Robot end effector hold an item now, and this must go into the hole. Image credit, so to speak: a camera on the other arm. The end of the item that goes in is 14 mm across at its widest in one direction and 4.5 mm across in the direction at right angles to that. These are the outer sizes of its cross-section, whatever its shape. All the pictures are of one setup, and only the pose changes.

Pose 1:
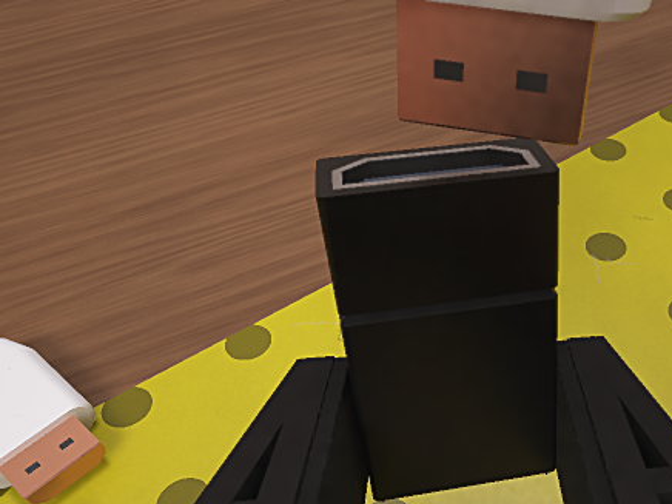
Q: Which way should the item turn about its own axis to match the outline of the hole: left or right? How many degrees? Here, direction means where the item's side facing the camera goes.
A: right, 24.0°
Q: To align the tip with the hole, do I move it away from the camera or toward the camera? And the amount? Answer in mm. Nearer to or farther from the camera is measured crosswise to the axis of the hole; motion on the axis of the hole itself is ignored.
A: toward, 1 mm
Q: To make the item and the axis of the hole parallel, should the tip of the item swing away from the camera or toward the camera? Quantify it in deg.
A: toward, 3.8°

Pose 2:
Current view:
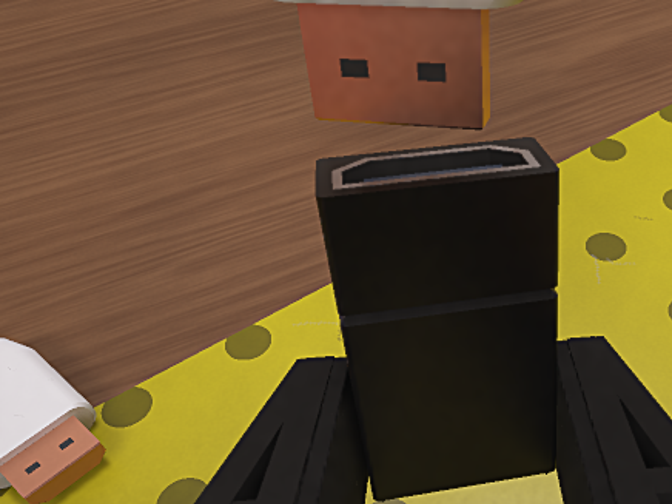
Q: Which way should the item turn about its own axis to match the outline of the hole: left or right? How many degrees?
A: right, 23.0°
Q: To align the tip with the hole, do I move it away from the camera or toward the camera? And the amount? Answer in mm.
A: toward, 5 mm
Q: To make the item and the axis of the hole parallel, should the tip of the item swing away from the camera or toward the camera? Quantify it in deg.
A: toward, 3.2°

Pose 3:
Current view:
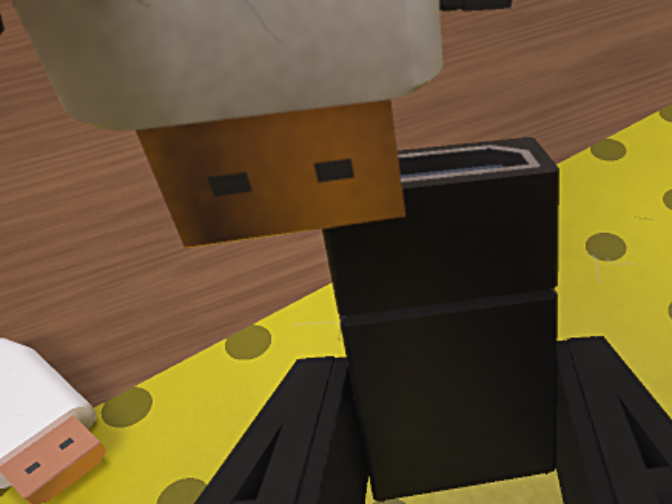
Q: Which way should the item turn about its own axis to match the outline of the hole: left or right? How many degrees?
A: left, 1.0°
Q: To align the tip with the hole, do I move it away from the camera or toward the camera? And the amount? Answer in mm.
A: away, 9 mm
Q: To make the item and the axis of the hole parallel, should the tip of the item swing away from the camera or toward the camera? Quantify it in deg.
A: toward, 13.4°

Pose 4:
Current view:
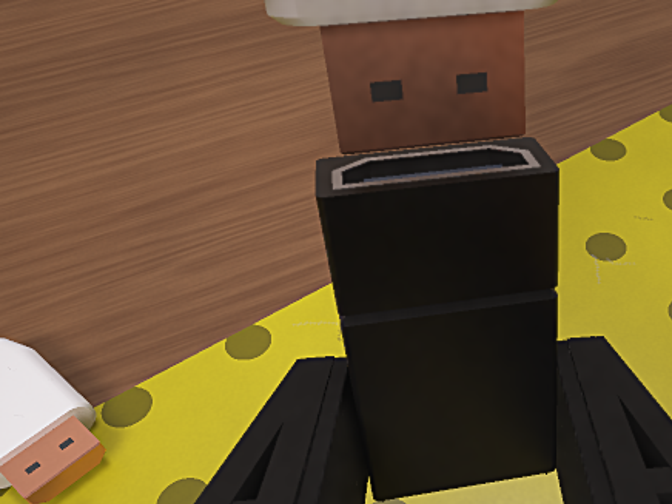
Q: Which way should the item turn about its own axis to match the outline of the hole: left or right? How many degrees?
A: 0.0°
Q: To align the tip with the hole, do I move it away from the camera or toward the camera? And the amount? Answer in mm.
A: 0 mm
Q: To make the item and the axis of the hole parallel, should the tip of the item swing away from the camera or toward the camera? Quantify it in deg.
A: 0.0°

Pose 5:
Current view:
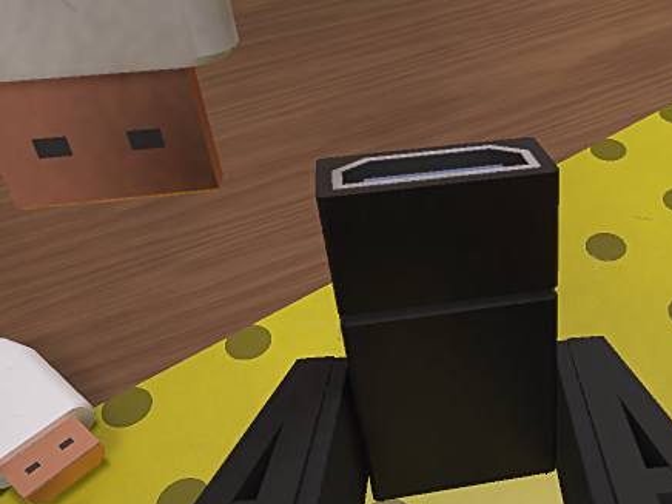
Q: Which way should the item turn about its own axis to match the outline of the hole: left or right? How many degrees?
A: right, 1.2°
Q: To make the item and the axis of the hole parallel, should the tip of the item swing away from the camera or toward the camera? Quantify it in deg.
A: toward, 1.7°

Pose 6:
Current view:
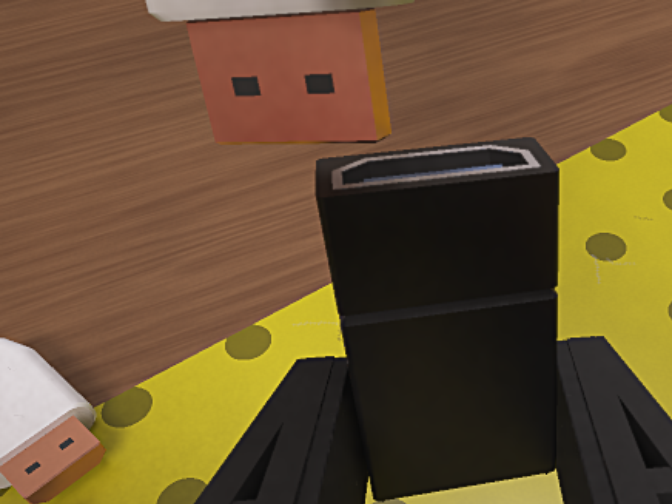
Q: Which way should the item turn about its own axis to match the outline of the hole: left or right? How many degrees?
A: right, 27.0°
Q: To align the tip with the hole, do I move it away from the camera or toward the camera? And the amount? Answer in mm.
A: toward, 3 mm
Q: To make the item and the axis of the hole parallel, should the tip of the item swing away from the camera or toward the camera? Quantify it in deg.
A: away, 6.0°
